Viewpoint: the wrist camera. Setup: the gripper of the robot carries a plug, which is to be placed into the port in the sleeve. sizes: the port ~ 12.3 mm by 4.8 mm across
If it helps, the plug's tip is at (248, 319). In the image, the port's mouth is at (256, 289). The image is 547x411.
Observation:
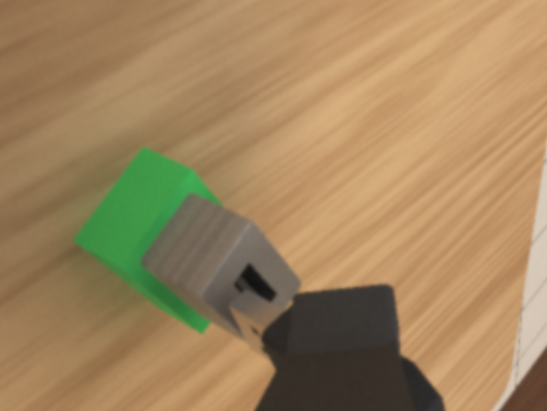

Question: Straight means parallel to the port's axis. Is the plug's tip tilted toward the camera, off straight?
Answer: No.
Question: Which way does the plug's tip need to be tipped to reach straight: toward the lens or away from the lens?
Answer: Toward the lens, by 7°.
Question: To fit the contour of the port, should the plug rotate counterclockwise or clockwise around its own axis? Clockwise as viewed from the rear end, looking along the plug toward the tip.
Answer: counterclockwise
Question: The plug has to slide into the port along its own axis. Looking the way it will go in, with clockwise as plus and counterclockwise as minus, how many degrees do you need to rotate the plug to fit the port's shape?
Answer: -16°
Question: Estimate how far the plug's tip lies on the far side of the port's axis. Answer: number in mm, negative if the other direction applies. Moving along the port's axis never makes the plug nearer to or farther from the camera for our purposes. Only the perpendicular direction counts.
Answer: -0.8
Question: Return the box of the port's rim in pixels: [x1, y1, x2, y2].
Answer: [232, 261, 277, 315]
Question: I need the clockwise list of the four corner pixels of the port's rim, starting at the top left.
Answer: (248, 261), (277, 293), (262, 315), (232, 284)
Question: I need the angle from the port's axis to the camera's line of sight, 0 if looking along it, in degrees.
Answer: 54°
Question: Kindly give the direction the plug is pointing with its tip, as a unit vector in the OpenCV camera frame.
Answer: [-0.72, -0.43, 0.55]
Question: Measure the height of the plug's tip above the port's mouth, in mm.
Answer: 2.1 mm
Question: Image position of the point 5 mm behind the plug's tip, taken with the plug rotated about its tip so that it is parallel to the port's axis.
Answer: (269, 331)
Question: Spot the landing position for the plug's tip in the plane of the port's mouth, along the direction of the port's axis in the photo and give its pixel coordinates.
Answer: (239, 314)
